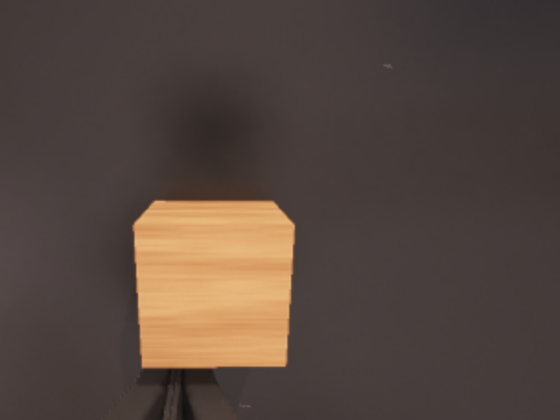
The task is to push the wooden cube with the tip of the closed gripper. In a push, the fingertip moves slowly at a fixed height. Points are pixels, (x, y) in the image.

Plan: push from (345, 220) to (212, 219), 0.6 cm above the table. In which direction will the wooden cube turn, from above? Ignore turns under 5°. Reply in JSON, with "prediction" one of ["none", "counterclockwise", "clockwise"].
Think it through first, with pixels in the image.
In the image, it goes mostly left.
The center of mass is at (214, 276). Projected to the push's height, it's at (214, 264).
The push's line passes above the center of mass.
Pushing left, above the center of mass, turns it counterclockwise.
Answer: {"prediction": "counterclockwise"}
